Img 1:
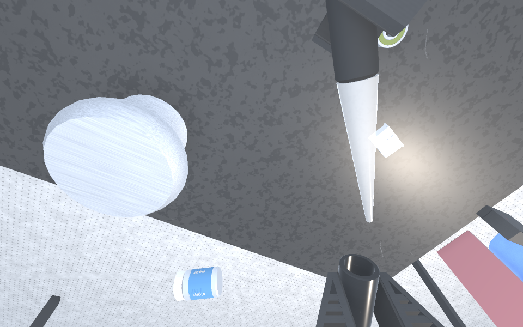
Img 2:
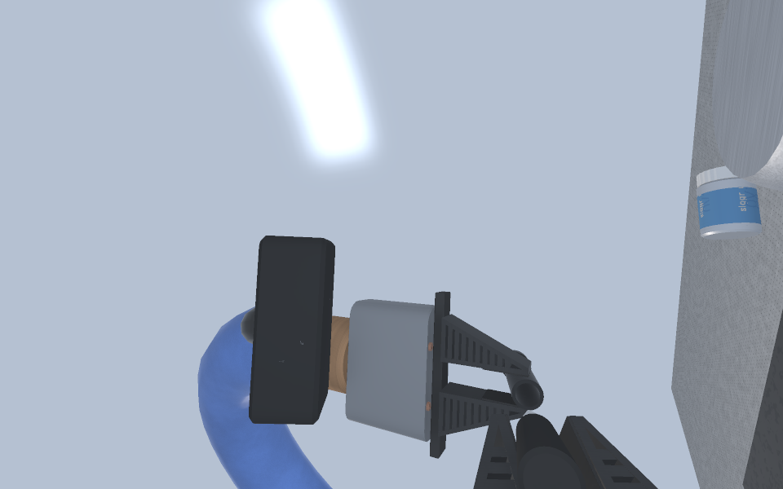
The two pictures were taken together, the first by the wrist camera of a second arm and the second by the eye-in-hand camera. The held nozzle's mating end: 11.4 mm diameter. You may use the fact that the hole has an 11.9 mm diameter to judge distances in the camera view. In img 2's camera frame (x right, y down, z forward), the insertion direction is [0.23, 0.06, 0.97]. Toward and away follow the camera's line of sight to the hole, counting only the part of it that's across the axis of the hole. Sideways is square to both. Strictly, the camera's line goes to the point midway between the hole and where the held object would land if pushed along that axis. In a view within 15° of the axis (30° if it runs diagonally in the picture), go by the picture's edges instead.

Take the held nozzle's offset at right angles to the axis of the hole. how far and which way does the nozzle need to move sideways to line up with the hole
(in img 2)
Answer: 2 mm right

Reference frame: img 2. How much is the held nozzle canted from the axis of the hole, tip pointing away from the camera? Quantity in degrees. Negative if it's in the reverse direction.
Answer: +16

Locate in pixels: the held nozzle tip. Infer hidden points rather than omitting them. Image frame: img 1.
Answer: [369, 220]

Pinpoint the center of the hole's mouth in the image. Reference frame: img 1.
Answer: [359, 265]

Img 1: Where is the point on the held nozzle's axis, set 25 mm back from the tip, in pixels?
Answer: [364, 160]

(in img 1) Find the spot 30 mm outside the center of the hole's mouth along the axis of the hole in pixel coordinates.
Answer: [368, 198]

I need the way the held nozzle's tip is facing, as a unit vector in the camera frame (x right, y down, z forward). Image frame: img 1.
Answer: [0.25, 0.90, 0.37]

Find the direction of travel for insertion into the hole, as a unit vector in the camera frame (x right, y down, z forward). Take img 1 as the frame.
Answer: [0.00, 0.96, 0.28]

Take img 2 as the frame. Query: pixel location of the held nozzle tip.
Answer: [529, 412]

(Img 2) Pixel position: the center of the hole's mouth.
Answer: [527, 395]

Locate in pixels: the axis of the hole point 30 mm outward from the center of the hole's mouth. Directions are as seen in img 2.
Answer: [538, 420]

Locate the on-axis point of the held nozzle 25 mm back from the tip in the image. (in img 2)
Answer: [531, 421]

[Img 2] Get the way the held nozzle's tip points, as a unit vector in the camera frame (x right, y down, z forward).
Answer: [0.32, 0.31, 0.90]

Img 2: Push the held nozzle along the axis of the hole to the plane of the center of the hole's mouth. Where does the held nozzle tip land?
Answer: [522, 394]

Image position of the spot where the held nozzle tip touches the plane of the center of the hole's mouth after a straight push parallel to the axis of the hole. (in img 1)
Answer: [362, 270]
